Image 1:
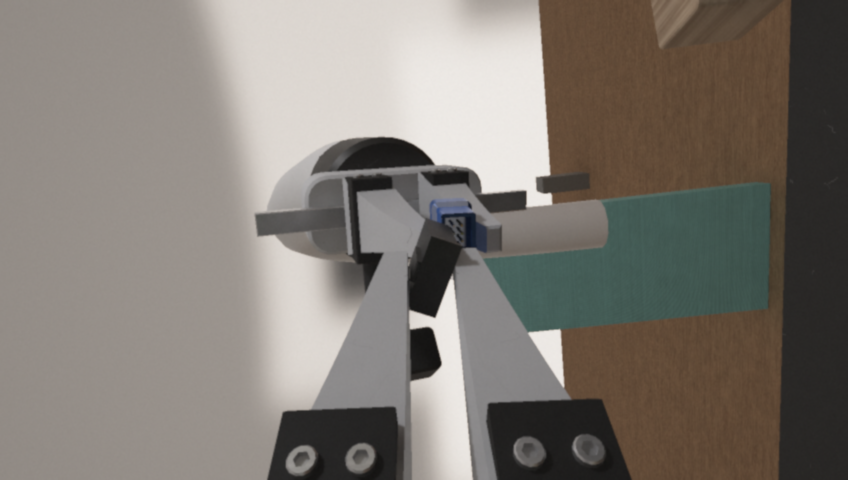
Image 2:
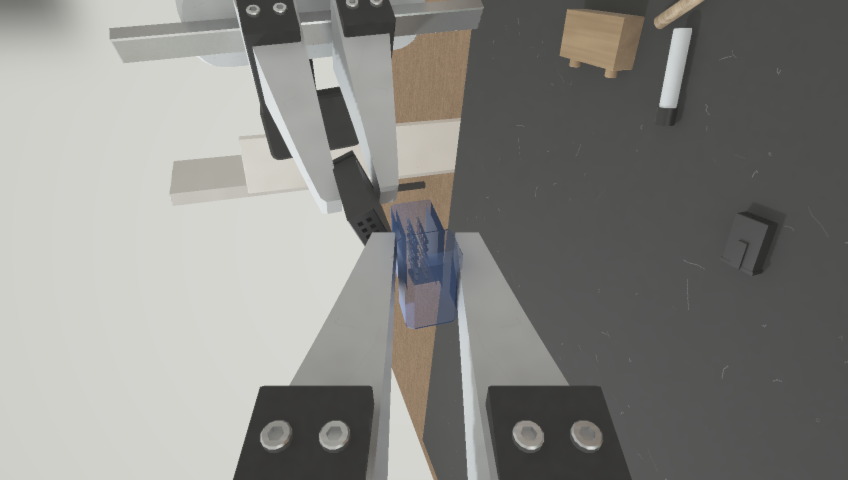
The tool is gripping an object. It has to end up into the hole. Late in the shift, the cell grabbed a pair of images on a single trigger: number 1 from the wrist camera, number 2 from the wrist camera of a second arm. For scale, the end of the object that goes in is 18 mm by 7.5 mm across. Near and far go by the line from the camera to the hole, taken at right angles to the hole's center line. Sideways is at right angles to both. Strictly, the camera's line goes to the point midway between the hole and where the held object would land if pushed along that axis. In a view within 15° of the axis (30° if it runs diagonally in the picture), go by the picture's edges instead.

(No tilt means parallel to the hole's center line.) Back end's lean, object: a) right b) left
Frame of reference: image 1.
b
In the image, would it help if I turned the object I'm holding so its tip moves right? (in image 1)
No
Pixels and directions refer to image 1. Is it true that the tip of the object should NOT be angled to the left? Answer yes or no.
no
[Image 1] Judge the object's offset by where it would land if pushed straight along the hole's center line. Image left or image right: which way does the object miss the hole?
Image left
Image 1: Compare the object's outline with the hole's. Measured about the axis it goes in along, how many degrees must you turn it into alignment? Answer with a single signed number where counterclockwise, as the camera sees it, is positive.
+21 degrees
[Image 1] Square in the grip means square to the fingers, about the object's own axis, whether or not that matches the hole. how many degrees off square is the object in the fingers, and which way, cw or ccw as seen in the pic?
22° cw
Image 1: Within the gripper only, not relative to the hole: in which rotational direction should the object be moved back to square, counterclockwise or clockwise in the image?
Counterclockwise
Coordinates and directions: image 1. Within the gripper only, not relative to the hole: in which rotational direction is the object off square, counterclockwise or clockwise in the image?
Clockwise
